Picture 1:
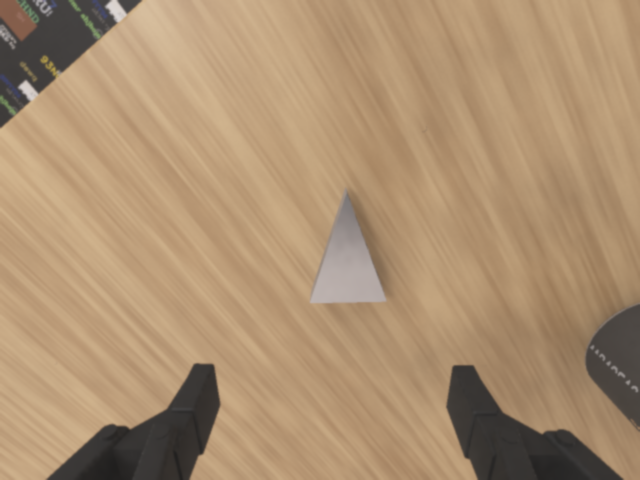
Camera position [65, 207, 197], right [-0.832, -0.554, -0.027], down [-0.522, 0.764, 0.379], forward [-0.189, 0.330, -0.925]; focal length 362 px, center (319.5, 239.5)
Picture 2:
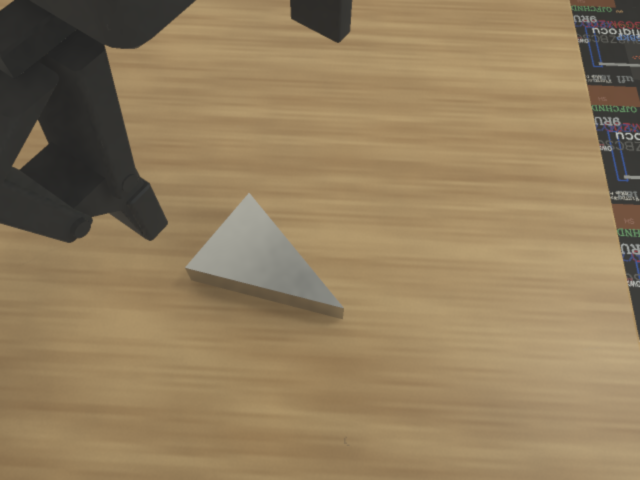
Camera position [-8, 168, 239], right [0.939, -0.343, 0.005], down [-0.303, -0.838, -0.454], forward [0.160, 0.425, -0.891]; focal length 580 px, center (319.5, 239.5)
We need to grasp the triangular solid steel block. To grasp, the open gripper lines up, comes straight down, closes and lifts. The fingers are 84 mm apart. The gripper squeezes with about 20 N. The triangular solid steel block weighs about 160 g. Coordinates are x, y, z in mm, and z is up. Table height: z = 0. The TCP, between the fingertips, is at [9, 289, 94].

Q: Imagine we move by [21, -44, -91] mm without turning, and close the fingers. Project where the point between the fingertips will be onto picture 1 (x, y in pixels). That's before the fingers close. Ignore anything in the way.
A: [345, 193]

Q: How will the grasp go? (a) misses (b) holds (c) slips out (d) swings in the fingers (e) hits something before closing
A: b
